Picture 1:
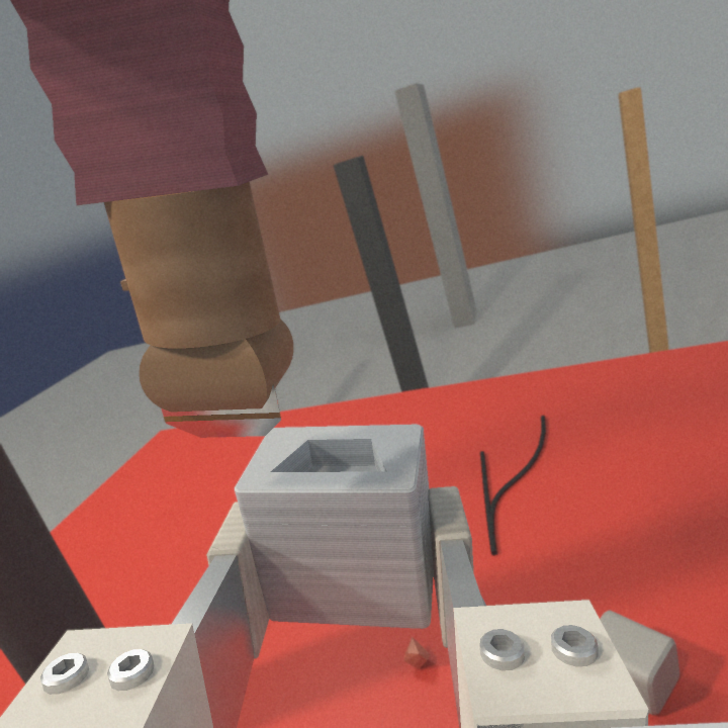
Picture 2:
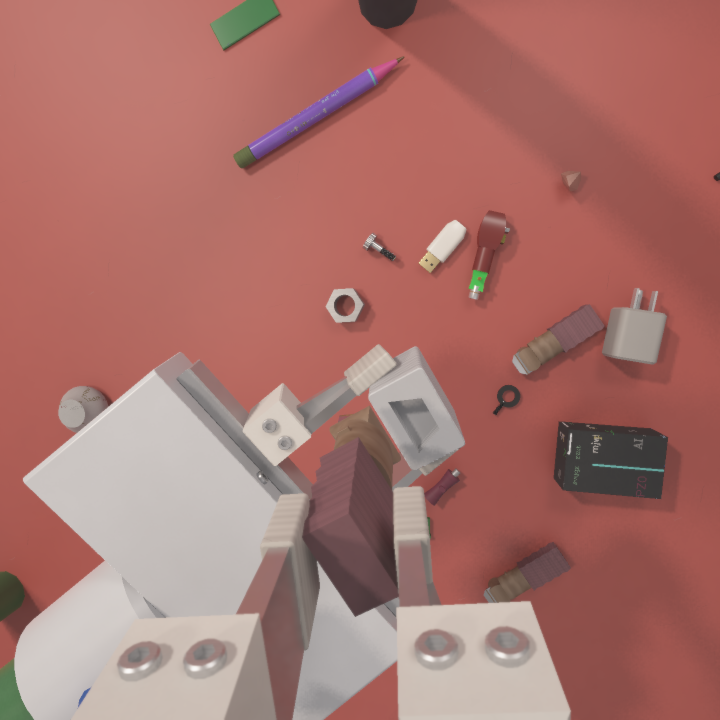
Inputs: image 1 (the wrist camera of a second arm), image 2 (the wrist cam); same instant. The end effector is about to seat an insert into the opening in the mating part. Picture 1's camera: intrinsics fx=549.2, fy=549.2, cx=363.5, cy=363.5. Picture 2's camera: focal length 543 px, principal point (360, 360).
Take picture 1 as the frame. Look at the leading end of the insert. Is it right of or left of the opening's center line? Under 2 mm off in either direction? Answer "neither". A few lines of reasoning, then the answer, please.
Tip at (238, 428), opening at (333, 454)
Gap along the axis ≈ 13.8 mm
Pushed straight in, it lands at (256, 500)
Its miss has a component of 84.3 px left
Scale that way ≈ 5.84 px/mm
Offset = 84.3 / 5.84 = 14.4 mm
=> Left

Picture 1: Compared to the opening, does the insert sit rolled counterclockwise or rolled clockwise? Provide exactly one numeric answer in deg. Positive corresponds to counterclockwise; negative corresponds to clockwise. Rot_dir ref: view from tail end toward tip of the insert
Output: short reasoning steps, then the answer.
Across its tip, its midline runs from (208, 429) to (269, 427)
Matched to the opening, that would run from (208, 429) to (269, 427)
So it's rolled about 0°
=> 0

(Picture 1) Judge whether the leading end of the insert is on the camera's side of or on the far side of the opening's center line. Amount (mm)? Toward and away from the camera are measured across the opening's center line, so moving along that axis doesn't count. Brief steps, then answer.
Picture 1: tip at (238, 428), opening at (333, 454)
Picture 2: tip at (367, 428), opening at (417, 420)
Let g be the gap along the axis, d the offset away from picture 1's camera, and s the offset to the right in picture 1
s ≈ -14.4 mm
In picture 1 it looks 6.7 mm out along the axis: 0.84 g + 0.54 d + 0.05 s = 6.7
In picture 2 it looks 0.4 mm out along the axis: 0.36 g - 0.65 d + 0.67 s = 0.4
Solving: g = 13.8 mm, d = -7.8 mm
=> Camera's side, 7.8 mm
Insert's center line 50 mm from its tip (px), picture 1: (143, 64)
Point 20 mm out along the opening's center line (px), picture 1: (315, 354)
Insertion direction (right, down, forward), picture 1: [0.12, 0.90, 0.41]
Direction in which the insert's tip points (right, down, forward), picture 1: [0.13, 0.90, 0.41]
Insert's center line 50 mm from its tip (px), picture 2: (357, 512)
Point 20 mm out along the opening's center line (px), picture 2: (420, 444)
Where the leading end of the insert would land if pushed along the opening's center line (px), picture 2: (368, 413)

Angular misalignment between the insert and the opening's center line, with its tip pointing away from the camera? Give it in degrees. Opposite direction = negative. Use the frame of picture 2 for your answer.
0
